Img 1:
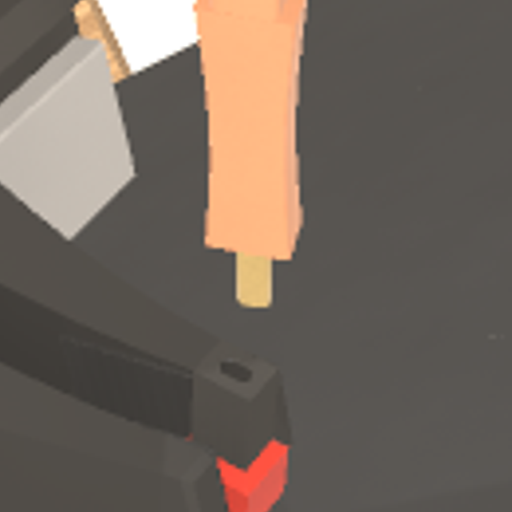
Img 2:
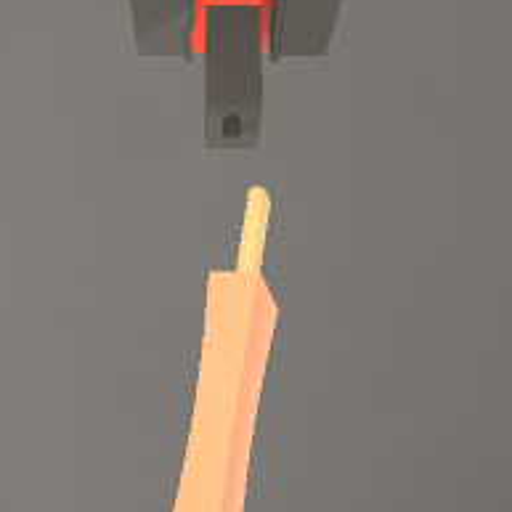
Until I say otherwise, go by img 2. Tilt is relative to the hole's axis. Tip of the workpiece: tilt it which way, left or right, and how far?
9° to the left
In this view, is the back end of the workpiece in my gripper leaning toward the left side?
Yes
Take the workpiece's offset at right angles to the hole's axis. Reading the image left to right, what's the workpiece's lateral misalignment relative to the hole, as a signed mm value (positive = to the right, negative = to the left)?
+2.7 mm
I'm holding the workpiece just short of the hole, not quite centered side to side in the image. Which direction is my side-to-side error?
Rightward.
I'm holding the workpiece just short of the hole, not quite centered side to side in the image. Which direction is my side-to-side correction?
Leftward.
